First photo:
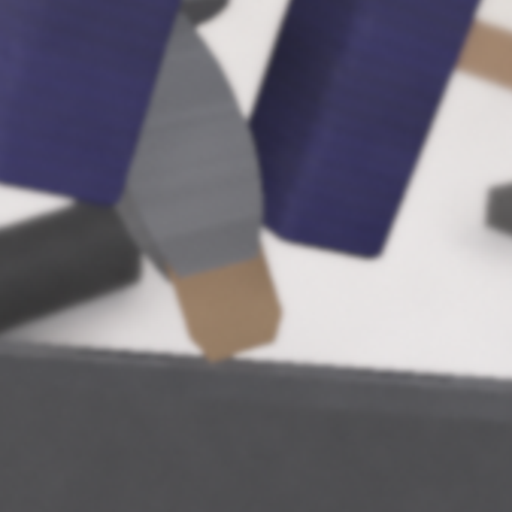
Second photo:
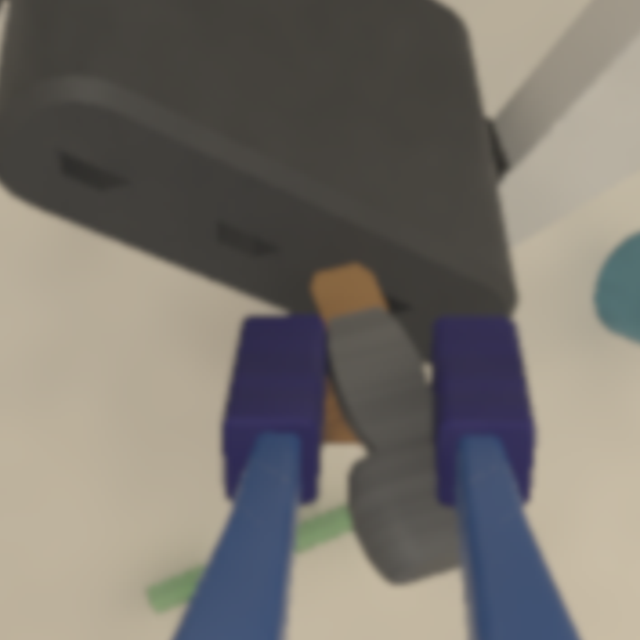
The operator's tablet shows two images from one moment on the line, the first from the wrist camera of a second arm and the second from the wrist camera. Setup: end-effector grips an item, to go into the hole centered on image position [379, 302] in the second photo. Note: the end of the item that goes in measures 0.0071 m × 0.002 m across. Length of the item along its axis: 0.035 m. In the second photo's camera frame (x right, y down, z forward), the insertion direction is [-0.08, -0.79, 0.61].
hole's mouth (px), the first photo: [127, 354]
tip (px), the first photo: [239, 354]
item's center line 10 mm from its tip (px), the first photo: [194, 208]
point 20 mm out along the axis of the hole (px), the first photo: [143, 54]
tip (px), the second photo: [335, 271]
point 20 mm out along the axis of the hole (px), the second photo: [394, 447]
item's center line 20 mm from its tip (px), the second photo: [399, 433]
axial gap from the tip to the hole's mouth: 0.7 mm
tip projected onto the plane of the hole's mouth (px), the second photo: [335, 266]
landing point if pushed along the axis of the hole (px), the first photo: [238, 365]

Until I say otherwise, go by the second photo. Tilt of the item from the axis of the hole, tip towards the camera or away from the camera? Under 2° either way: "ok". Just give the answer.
towards

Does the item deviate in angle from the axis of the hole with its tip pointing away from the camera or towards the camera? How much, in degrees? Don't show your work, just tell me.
15° towards

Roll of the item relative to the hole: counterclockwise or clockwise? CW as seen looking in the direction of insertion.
counterclockwise

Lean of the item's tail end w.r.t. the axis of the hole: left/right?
right

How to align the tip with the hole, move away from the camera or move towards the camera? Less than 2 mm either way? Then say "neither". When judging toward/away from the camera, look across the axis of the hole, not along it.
away

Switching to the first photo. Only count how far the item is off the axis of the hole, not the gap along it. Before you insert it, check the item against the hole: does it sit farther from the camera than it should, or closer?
Closer
